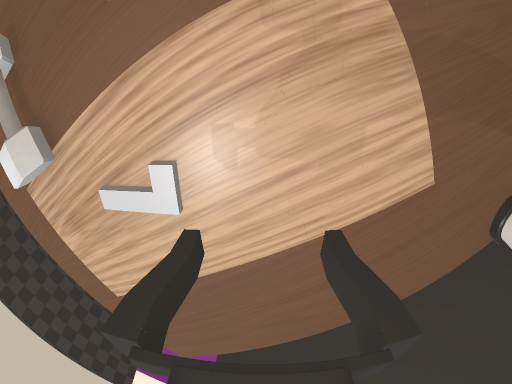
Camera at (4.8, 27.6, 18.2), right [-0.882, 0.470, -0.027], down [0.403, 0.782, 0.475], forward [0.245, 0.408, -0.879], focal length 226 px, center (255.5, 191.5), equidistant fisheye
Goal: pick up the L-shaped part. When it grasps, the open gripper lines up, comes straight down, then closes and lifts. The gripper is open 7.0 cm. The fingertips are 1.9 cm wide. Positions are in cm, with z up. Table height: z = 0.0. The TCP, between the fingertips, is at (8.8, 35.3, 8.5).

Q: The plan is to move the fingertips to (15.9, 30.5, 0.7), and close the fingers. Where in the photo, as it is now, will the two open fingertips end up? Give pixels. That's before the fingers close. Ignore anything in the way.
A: (136, 174) and (205, 173)

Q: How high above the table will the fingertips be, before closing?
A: 0.7 cm

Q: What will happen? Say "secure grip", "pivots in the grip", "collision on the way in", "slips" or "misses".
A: secure grip
